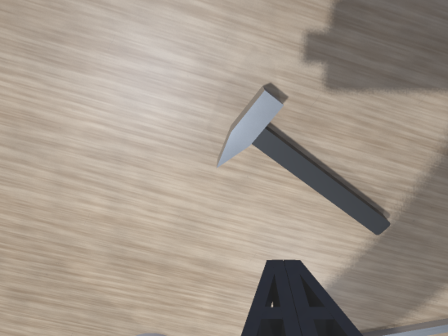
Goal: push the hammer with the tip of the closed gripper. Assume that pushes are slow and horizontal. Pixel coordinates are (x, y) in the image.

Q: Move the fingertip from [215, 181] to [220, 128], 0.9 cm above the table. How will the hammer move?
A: It slides, and turns clockwise by about 30° (seen from above).
